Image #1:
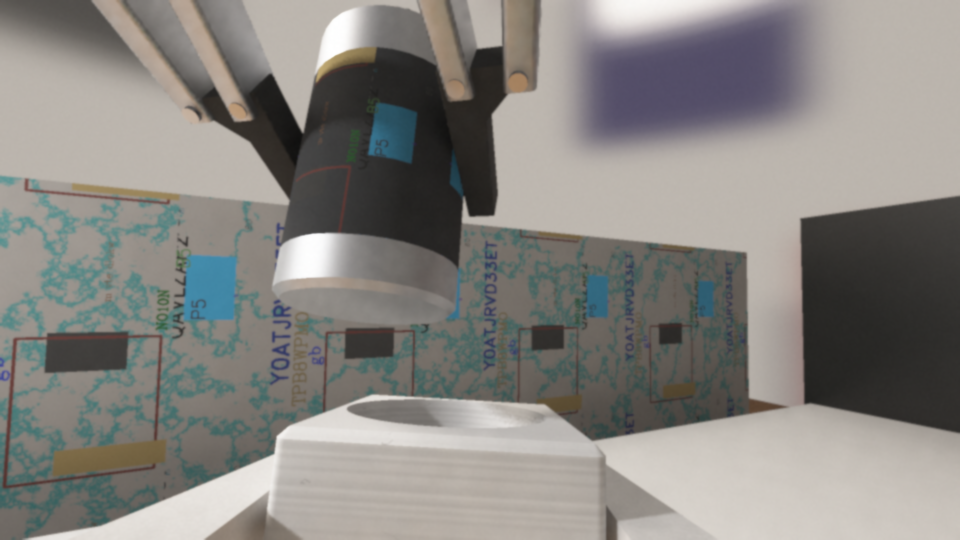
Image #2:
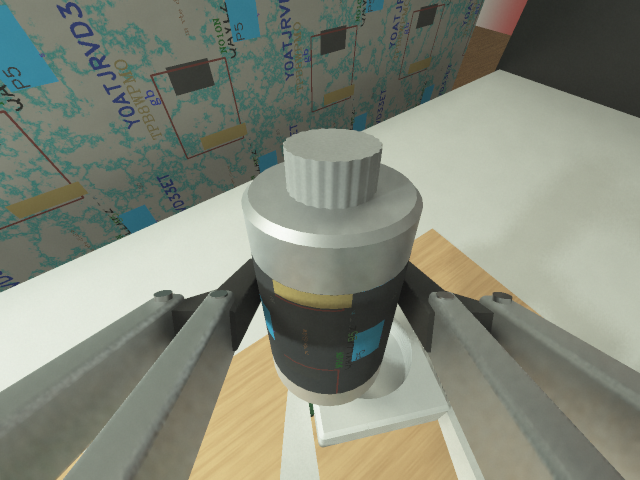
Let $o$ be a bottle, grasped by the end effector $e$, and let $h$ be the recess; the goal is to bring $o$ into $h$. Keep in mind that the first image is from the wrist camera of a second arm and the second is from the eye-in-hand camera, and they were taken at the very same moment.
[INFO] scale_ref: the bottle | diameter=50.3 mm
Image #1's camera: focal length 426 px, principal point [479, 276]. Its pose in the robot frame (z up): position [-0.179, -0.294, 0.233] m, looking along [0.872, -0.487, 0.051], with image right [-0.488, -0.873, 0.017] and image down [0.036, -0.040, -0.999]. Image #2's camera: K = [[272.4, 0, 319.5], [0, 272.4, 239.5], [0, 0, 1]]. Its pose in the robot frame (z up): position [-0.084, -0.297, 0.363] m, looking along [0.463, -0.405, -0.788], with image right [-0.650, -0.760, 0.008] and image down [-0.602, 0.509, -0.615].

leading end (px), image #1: [367, 309]
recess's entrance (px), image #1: [448, 410]
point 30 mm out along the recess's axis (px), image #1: [454, 310]
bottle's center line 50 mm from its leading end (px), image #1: [387, 156]
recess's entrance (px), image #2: [361, 343]
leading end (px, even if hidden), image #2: [327, 349]
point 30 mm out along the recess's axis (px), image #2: [368, 317]
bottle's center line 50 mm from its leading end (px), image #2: [329, 274]
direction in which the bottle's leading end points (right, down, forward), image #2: [0.00, 0.79, 0.61]
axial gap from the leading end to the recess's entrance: 28 mm
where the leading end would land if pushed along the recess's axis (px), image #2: [325, 372]
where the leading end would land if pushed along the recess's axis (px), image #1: [356, 411]

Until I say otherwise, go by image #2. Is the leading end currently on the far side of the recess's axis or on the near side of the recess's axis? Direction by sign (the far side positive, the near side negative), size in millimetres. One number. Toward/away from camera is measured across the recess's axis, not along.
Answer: -21

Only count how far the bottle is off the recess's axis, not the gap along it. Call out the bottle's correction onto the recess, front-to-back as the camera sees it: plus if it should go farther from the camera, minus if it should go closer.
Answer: +21 mm

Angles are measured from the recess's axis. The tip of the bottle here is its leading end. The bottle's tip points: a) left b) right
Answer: b

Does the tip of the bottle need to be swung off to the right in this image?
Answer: No.

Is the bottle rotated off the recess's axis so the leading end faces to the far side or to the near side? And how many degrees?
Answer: near side, 6°
